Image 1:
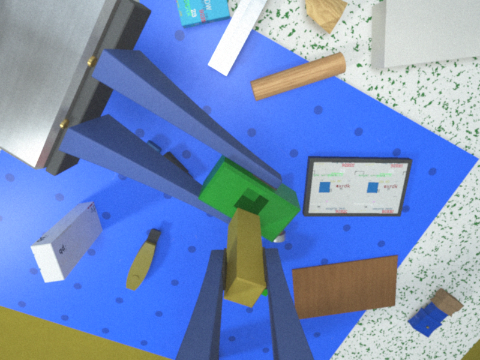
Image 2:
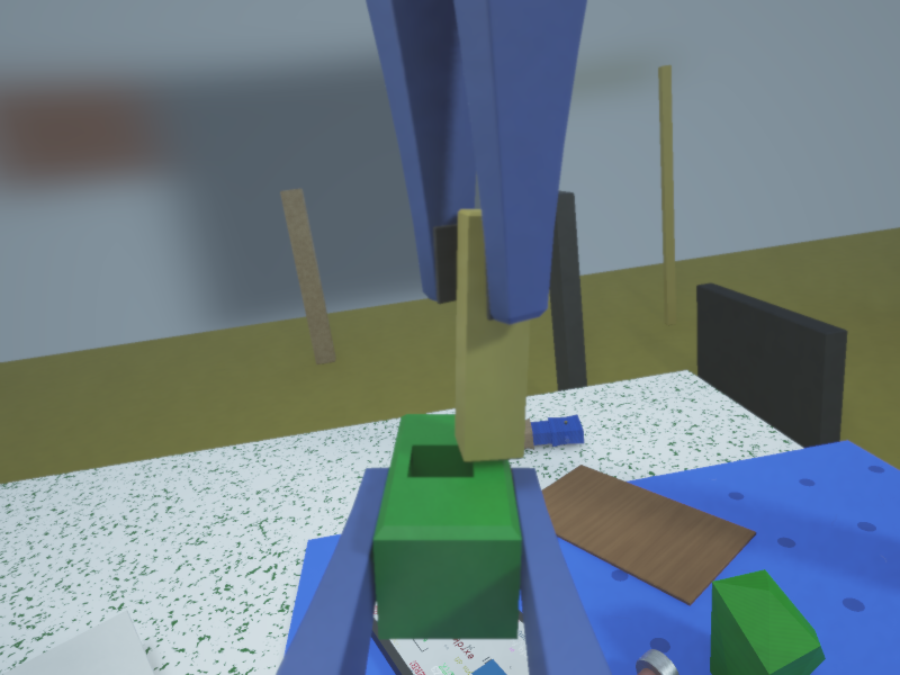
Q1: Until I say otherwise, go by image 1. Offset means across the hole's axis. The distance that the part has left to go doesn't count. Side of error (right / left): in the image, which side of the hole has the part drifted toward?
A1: Left
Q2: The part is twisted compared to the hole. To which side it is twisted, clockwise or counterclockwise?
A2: Counterclockwise
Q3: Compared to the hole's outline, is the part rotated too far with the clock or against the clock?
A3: against
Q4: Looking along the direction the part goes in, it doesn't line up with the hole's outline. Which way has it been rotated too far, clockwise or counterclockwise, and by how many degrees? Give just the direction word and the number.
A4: counterclockwise 9
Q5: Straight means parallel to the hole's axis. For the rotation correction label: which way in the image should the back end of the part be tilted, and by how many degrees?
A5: Left, 2°
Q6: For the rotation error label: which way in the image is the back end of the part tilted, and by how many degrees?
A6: Right, 2°
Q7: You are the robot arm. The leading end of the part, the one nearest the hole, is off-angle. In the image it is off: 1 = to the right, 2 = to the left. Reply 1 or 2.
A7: 2
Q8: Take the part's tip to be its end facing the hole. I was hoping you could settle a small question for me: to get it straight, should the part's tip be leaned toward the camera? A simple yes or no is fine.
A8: No
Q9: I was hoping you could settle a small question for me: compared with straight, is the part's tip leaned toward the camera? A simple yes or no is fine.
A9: Yes
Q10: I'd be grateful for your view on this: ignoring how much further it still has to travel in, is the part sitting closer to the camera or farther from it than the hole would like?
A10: farther
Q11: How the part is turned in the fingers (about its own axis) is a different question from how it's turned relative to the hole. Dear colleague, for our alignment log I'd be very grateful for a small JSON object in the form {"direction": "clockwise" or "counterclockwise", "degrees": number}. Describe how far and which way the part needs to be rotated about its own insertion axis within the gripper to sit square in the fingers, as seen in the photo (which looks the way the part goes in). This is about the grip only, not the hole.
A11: {"direction": "counterclockwise", "degrees": 27}
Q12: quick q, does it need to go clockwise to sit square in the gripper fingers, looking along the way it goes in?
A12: no
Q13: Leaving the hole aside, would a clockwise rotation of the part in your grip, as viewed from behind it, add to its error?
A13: Yes
